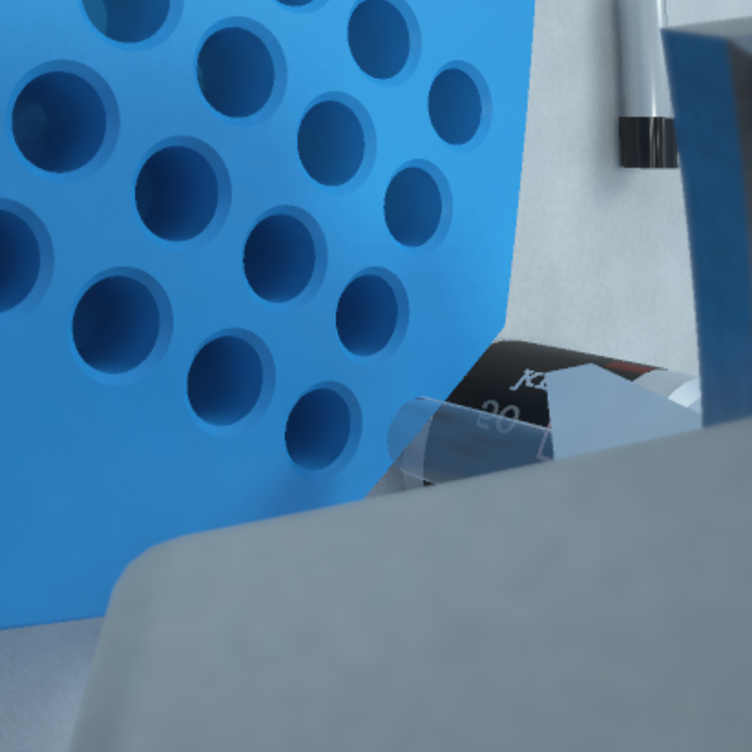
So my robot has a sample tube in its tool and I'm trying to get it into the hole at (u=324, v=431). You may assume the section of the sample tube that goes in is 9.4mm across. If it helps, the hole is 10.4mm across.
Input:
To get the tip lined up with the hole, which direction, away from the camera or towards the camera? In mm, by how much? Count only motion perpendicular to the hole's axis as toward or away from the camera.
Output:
towards, 5 mm

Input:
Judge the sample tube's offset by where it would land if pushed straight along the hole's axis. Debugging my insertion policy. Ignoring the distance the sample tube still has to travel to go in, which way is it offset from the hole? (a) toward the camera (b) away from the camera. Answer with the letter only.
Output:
b
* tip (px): (413,434)
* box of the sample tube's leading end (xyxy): [387, 399, 438, 469]
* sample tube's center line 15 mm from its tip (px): (509,463)
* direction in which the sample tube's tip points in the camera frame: [-0.57, -0.22, 0.79]
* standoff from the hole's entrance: 10 mm
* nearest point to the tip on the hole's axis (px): (377,448)
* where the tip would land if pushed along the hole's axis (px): (359,418)
